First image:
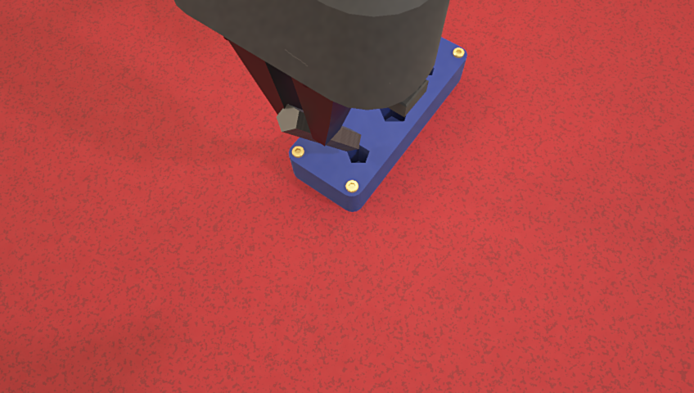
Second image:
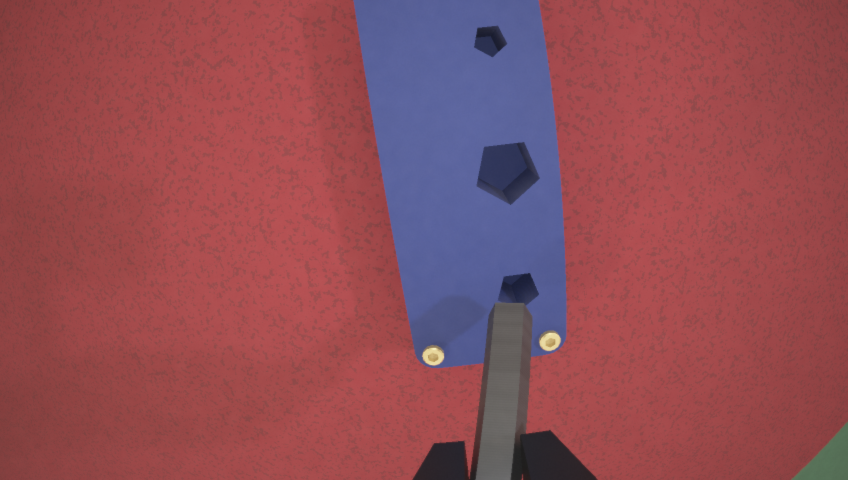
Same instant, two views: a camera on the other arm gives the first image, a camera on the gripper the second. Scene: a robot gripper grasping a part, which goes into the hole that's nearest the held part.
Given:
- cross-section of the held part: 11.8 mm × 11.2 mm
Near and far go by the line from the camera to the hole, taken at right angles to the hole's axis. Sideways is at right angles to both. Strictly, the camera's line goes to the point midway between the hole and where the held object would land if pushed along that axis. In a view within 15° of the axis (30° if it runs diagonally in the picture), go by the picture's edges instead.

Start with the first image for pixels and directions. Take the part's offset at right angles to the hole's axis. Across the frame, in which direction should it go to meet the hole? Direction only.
right
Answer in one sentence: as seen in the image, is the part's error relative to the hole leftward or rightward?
Its error is leftward.
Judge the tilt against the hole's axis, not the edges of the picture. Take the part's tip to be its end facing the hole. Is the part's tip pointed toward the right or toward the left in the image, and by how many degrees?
Toward the right, 28°
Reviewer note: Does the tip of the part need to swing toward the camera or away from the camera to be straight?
The tip needs to swing 20° toward the camera.
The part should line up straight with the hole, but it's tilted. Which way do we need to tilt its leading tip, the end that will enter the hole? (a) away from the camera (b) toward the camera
b
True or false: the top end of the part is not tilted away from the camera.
True
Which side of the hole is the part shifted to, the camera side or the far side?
The far side, 2 mm.
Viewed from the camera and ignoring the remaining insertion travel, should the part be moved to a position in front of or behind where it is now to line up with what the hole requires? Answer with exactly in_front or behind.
in_front
